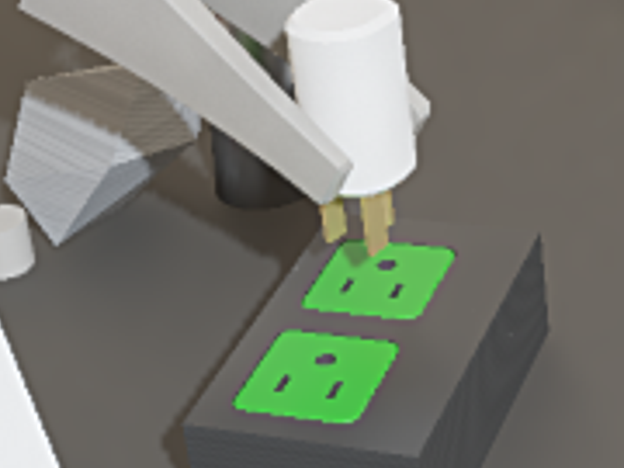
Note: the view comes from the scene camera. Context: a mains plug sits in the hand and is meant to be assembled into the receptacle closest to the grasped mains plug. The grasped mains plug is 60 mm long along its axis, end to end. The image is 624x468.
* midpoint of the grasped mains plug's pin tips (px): [370, 234]
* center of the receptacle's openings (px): [378, 277]
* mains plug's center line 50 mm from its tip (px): [345, 47]
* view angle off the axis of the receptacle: 59 degrees
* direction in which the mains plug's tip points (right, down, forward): [0.16, 0.88, 0.45]
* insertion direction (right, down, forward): [0.16, 0.88, 0.45]
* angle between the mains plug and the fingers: 57 degrees
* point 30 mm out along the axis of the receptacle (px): [365, 170]
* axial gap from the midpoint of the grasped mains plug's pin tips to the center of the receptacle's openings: 14.4 mm
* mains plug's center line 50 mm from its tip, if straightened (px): [345, 47]
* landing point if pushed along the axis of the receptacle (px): [376, 285]
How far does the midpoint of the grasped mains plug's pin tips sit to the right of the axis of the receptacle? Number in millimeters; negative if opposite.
-0.8
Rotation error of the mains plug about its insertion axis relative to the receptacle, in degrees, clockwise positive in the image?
+17
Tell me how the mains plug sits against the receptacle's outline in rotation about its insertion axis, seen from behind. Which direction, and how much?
Clockwise, 17 degrees
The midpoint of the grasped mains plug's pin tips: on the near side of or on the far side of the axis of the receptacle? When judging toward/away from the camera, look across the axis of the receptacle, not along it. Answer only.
near side
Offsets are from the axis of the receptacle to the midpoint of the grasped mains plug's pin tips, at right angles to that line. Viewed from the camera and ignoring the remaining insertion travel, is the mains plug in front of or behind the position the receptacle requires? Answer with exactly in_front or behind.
in_front
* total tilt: 0 degrees
